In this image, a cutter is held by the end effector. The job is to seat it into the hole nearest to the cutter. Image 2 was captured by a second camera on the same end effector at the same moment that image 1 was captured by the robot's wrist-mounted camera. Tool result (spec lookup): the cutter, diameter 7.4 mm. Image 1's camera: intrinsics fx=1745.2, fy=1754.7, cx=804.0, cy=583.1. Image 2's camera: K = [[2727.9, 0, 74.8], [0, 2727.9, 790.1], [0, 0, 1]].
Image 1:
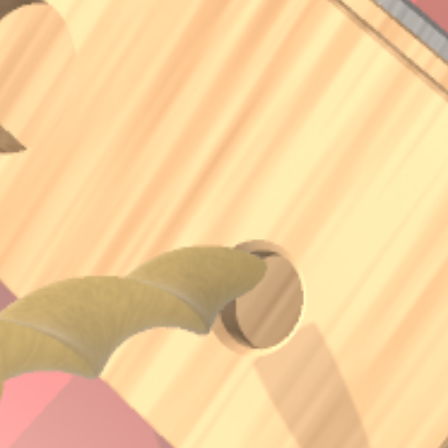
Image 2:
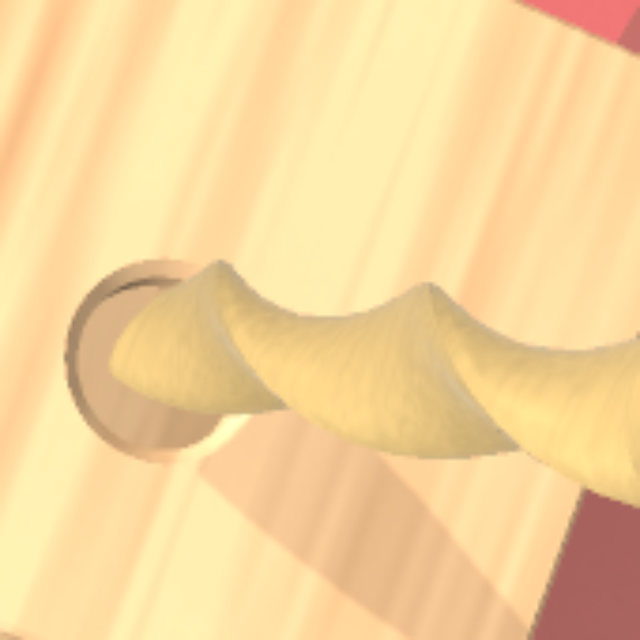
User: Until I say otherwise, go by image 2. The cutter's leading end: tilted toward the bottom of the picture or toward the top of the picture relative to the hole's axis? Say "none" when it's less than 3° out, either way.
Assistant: Up
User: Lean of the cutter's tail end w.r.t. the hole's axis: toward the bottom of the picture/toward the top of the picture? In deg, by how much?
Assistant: Down, 13°
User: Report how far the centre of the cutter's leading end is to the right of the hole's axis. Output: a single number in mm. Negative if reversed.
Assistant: -1
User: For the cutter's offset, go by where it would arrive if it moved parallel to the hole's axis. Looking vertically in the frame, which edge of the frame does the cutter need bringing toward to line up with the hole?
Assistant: The bottom edge
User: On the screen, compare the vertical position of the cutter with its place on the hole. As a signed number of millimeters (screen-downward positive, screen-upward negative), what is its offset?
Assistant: -1 mm
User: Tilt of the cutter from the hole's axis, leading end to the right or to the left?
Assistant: Left
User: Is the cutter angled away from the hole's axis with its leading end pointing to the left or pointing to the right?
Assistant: Left
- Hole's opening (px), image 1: [255, 298]
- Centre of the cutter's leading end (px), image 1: [231, 279]
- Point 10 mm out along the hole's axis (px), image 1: [184, 280]
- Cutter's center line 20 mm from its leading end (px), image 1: [121, 315]
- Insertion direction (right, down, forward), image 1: [0.30, -0.01, 0.96]
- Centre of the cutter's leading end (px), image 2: [167, 329]
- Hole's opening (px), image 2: [165, 361]
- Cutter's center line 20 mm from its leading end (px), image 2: [376, 363]
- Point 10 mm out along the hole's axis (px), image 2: [210, 327]
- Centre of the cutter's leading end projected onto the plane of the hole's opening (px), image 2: [153, 339]
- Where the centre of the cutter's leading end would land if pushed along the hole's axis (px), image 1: [252, 284]
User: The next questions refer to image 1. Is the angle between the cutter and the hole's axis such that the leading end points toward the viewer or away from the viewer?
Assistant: Away
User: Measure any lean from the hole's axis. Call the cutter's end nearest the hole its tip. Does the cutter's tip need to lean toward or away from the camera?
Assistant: It needs to lean toward the camera.
